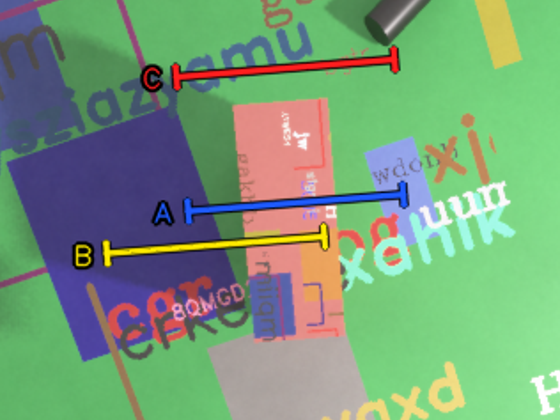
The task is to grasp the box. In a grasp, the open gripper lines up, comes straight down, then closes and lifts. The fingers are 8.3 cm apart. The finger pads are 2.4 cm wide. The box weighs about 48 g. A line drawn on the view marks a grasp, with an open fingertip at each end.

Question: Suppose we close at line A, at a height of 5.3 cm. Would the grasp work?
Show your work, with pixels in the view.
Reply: Open fingertips: (188, 211) and (403, 194)
Way in: clear.
The fingers overlap it by 1.7 cm from their tips.
Width at the pads: 3.2 cm
Once gripped, the pads press on it head-on.
Weight: about 48 g
Center of mass: (296, 229), 0.9 cm horizontally from the middle of where it's gripped
The pads can hold that.
Answer: Yes
